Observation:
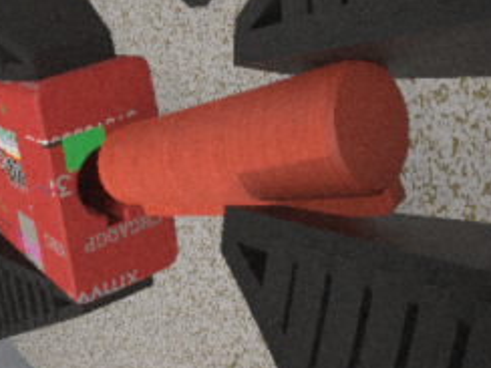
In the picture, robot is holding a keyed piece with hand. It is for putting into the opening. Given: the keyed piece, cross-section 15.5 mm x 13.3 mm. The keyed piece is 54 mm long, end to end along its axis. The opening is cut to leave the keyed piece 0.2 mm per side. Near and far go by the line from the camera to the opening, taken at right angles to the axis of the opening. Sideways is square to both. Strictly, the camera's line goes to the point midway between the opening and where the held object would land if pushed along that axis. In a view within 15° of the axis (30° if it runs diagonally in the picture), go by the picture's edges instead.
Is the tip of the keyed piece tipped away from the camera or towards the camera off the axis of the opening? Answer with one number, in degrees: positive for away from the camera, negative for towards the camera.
9
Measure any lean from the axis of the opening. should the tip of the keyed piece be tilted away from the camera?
no
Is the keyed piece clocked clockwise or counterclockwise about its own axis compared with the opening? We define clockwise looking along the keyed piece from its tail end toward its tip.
counterclockwise
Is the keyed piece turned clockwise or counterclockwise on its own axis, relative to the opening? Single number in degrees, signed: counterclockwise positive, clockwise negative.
9
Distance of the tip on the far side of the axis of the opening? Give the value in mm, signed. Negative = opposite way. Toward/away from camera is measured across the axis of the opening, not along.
-3
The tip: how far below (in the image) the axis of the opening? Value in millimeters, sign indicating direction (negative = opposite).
-4
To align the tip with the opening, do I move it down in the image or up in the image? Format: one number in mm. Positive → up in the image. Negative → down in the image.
-4
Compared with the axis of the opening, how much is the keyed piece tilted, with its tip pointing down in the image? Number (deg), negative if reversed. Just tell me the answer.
12
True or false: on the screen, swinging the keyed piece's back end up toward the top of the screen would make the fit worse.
True
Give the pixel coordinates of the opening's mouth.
[110, 179]
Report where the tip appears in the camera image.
[131, 164]
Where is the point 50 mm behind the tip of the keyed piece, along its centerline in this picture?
[345, 129]
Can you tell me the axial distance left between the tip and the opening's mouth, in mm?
9 mm
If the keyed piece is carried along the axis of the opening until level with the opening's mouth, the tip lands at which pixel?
[106, 155]
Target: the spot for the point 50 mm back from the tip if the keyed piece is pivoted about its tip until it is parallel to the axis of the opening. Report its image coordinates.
[361, 251]
